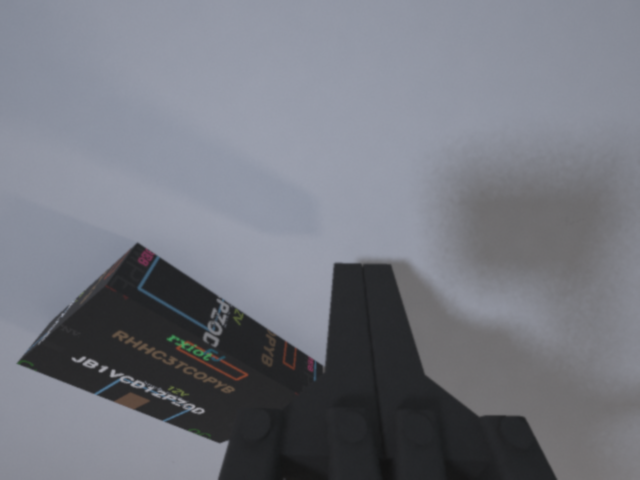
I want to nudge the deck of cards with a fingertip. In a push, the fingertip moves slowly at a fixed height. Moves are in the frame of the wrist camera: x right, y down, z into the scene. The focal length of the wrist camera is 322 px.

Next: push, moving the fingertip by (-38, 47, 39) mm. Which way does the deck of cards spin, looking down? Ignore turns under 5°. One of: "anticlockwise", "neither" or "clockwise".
clockwise
